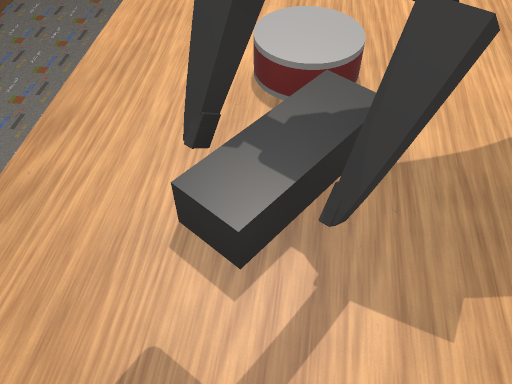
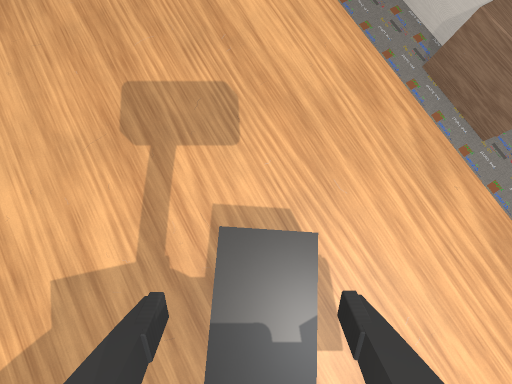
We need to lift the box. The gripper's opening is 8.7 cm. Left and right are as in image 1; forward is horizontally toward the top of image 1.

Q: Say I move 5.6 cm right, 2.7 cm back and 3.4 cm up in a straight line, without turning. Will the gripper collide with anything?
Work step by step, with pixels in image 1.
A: Path of the gripper's tip: [258, 181] to [378, 172]
Height above the table: 2.7 cm to 6.1 cm
After 1.6 cm, a finger hits the box at [223, 144].
Answer: Yes
